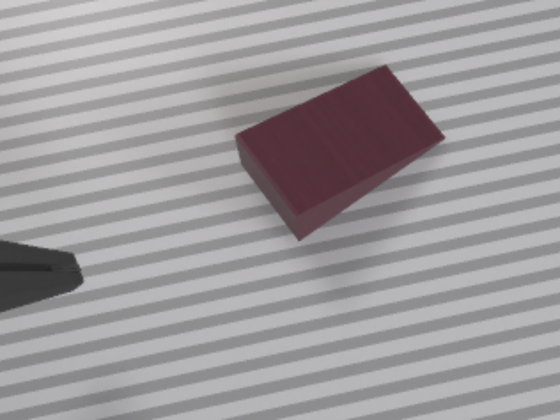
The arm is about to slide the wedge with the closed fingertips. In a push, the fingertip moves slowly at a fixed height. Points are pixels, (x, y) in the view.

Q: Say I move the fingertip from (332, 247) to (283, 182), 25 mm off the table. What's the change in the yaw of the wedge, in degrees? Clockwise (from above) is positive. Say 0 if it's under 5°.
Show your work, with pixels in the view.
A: In the view, it goes mostly up.
The center of mass is at (321, 156). Projected to the push's height, it's at (321, 149).
The push's line passes left of the center of mass.
Pushing up, left of the center of mass, turns it clockwise.
Answer: 29
